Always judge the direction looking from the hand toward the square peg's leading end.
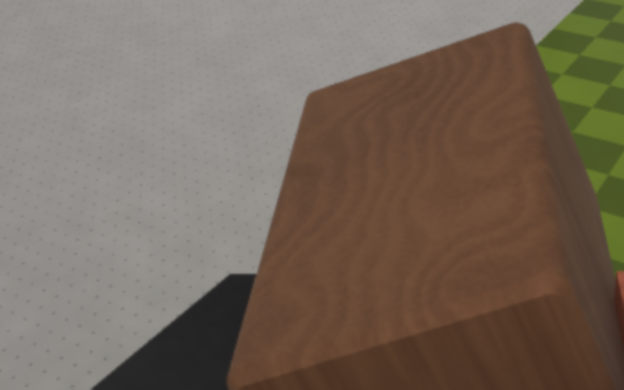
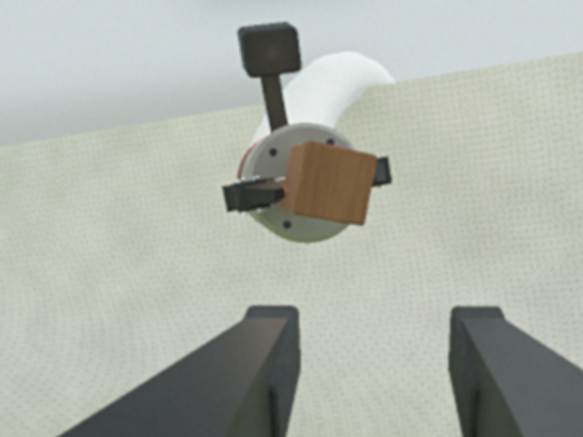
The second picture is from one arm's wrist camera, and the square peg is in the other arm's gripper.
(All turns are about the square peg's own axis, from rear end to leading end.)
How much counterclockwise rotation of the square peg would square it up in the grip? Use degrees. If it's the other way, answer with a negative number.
-21
